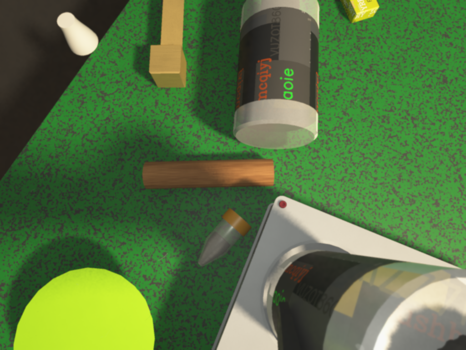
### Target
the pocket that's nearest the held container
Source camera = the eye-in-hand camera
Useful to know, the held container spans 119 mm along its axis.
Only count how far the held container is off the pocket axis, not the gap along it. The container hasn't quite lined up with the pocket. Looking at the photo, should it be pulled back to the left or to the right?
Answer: It should be pulled back to the right.

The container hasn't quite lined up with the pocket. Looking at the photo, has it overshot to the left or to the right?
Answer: It has overshot to the left.

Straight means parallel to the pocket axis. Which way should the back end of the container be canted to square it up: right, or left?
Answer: It should be canted left.

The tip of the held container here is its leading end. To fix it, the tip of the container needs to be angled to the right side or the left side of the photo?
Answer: It needs to be angled to the right side.
